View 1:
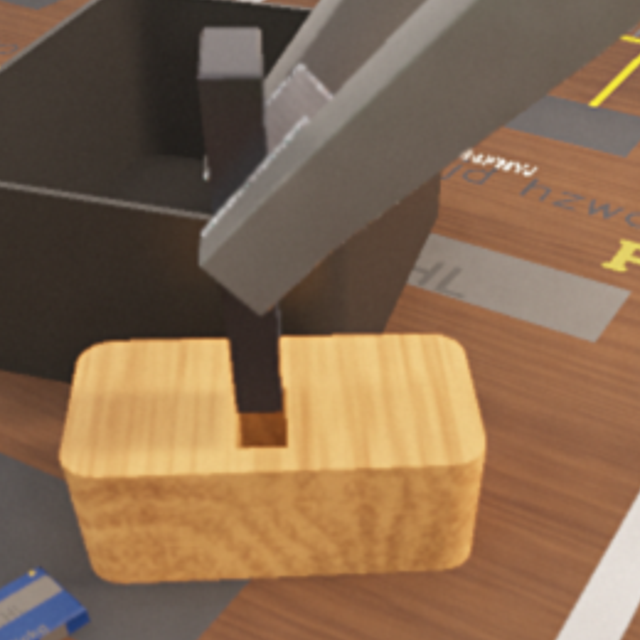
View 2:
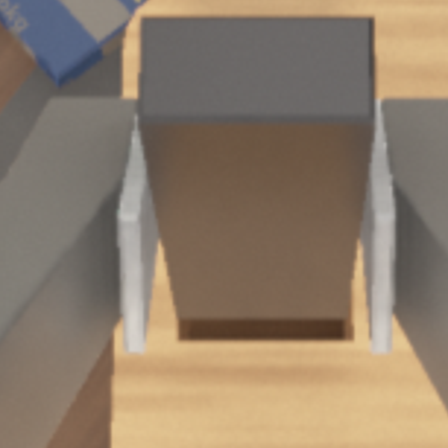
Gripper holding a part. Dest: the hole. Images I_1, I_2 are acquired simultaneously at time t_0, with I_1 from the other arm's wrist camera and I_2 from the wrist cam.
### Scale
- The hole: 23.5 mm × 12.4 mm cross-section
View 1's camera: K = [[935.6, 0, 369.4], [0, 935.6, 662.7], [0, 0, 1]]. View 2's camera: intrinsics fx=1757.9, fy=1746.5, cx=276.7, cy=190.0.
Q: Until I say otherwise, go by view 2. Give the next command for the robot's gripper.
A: It's lined up and straight, so guide it straight in.
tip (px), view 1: (259, 386)
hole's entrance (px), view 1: (261, 416)
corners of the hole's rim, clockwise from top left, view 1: (235, 388), (286, 387), (288, 447), (235, 449)
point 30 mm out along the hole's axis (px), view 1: (252, 302)
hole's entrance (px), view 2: (265, 296)
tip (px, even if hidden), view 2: (262, 279)
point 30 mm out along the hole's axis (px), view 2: (263, 228)
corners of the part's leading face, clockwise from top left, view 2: (182, 244), (341, 244), (342, 315), (181, 315)
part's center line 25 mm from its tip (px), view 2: (260, 218)
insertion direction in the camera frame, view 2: [0.00, 0.33, 0.94]
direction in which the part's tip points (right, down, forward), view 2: [0.00, 0.33, 0.94]
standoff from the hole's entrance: 9 mm
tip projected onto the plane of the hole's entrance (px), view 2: (262, 298)
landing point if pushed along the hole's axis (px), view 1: (262, 417)

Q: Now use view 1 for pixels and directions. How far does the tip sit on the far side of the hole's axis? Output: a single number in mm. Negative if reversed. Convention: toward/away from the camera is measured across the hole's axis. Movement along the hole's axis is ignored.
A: 0

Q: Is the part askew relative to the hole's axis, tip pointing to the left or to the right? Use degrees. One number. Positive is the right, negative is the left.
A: 0.3
